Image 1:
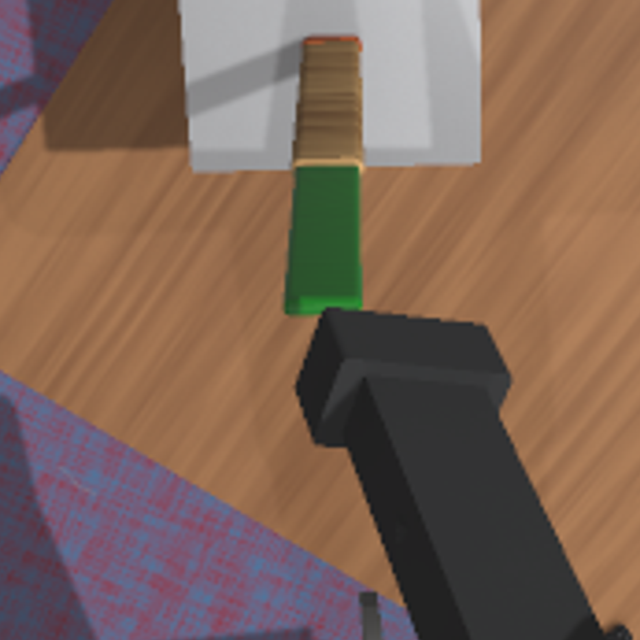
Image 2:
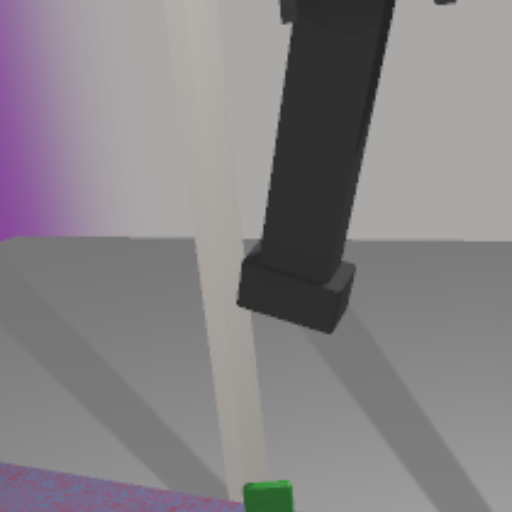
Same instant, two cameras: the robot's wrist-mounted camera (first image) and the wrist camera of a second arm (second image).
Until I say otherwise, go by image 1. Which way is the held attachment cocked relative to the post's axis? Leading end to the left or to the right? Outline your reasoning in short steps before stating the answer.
Leading end at (390, 356)
30 mm back along its center line: (477, 561)
If it were straight, that would be at (398, 496)
The difference has a component of 81.7 px to the right
At about 11.36 px/mm, that's 81.7 / 11.36 = 7.2 mm
Its rear end leans asin(7.2 / 30) = 14° that way, so its leading end points to the left
Answer: Left
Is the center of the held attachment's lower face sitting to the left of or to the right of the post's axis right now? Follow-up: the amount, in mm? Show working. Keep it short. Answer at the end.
Leading end at (390, 356), post at (322, 308)
Gap along the axis ≈ 31.5 mm
Pushed straight on, it lands at (384, 248)
Its miss has a component of 62.8 px to the right
Scale that way ≈ 8.4 px/mm
Offset = 62.8 / 8.4 = 7.5 mm
Answer: 7.5 mm right
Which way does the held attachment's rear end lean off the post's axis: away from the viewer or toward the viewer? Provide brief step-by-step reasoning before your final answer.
Leading end at (390, 356)
30 mm back along its center line: (477, 561)
If it were straight, that would be at (398, 496)
The difference has a component of 76.2 px away from the viewer
At about 9.96 px/mm, that's 76.2 / 9.96 = 7.7 mm
Its rear end leans asin(7.7 / 30) = 15° that way, so its leading end points toward the viewer
Answer: Away
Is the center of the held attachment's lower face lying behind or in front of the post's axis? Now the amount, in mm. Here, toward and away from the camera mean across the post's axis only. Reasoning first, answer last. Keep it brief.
Image 1: leading end at (390, 356), post at (322, 308)
Image 2: leading end at (292, 307), post at (266, 483)
Let g be the gap along the axis, d the offset away from image 1's camera, and s the offset to the right in image 1
s ≈ 7.5 mm
In image 1 it looks 4.7 mm out along the axis: 0.38 g + 0.92 d - 0.04 s = 4.7
In image 2 it looks 31.3 mm out along the axis: 0.9 g - 0.43 d - 0.04 s = 31.3
Solving: g = 31.5 mm, d = -7.6 mm
Answer: 7.6 mm in front
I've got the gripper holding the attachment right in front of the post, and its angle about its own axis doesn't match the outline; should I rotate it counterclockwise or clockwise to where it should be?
Rotate it 18° counterclockwise.
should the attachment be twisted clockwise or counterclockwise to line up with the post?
counterclockwise
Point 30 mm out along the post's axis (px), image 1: (318, 417)
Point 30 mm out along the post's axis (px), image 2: (249, 331)
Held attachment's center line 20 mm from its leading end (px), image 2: (310, 203)
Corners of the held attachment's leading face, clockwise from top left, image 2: (255, 279), (348, 307), (331, 336), (235, 306)
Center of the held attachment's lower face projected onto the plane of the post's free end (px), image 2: (305, 463)
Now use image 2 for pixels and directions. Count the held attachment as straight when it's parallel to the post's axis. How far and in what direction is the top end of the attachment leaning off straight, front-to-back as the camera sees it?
16° toward the camera
